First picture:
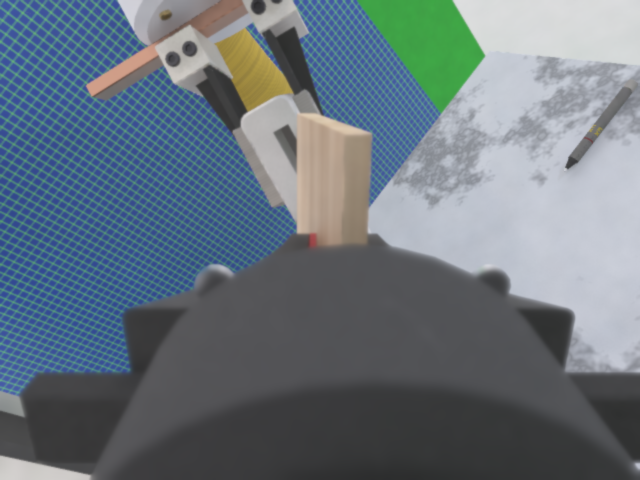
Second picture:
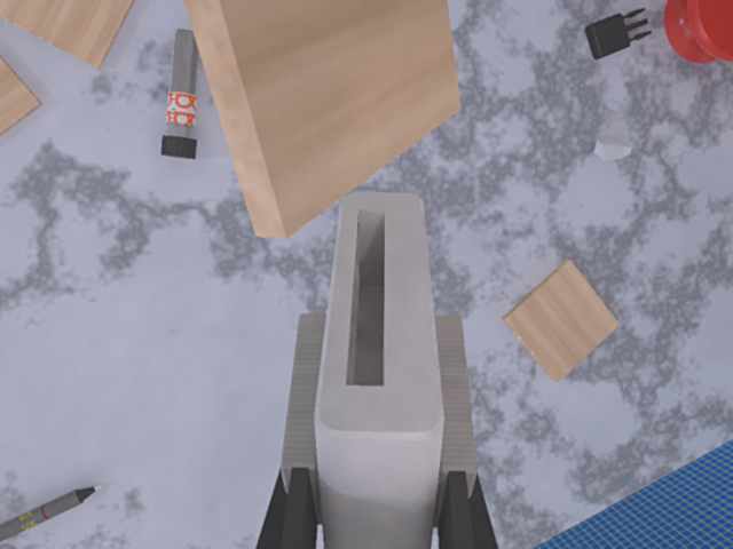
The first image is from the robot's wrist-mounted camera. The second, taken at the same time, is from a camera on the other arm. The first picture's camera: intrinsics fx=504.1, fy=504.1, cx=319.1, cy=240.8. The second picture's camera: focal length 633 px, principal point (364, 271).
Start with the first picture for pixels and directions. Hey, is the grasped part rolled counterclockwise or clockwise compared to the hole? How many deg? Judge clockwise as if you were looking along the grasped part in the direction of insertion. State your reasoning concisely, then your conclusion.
Across its leading end, its midline runs from (297, 207) to (314, 206)
Matched to the hole, that would run from (298, 211) to (313, 202)
So it's rolled about 29° clockwise
So: clockwise, 29 degrees
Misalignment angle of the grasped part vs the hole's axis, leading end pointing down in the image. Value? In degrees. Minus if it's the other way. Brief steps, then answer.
Leading end at (305, 206)
30 mm back along its center line: (324, 232)
If it were straight, that would be at (299, 231)
The difference has a component of 1.4 px down in the image
At about 3.45 px/mm, that's 1.4 / 3.45 = 0.4 mm
Its rear end leans asin(0.4 / 30) = 1° that way, so its leading end points up in the image
So: -1
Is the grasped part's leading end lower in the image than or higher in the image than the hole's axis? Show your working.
Leading end at (305, 206), hole at (319, 198)
Gap along the axis ≈ 29.9 mm
Pushed straight in, it lands at (310, 189)
Its miss has a component of 9.2 px up in the image
Scale that way ≈ 2.51 px/mm
Offset = 9.2 / 2.51 = 3.7 mm
So: higher
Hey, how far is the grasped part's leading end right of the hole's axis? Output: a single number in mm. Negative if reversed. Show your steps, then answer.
Leading end at (305, 206), hole at (319, 198)
Gap along the axis ≈ 29.9 mm
Pushed straight in, it lands at (310, 189)
Its miss has a component of 9.5 px left
Scale that way ≈ 2.55 px/mm
Offset = 9.5 / 2.55 = 3.7 mm
So: -3.7
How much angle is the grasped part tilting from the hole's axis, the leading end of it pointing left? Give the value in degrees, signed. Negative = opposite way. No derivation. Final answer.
13
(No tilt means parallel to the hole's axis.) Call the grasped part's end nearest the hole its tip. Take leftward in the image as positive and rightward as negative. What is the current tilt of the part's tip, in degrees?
13°
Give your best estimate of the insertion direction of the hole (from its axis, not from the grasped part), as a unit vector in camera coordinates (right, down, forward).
[0.03, -0.30, 0.95]
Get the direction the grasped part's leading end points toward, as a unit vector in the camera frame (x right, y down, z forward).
[-0.20, -0.30, 0.93]
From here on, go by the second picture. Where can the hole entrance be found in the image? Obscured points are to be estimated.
(369, 281)
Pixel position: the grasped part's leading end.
(376, 162)
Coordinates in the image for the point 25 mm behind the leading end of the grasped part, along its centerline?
(347, 14)
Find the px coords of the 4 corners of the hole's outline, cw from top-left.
(358, 209), (385, 209), (384, 386), (345, 385)
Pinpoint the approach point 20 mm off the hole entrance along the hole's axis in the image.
(369, 197)
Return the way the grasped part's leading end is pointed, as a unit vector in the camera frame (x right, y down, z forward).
[0.20, 0.87, 0.46]
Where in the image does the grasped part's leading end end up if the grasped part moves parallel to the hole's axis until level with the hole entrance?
(375, 295)
